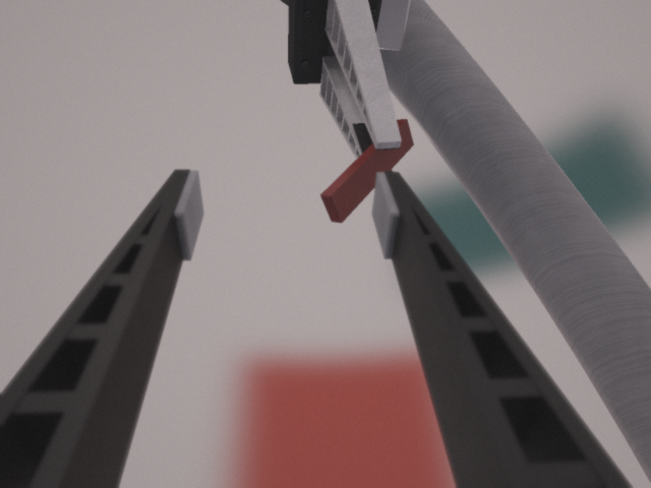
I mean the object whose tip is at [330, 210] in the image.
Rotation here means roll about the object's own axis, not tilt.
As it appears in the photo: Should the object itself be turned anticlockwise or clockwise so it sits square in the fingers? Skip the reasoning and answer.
Clockwise

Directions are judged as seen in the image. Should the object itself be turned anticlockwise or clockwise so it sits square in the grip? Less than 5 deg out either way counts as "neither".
Clockwise

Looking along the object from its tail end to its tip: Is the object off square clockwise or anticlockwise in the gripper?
Clockwise

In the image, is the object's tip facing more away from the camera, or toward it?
Toward
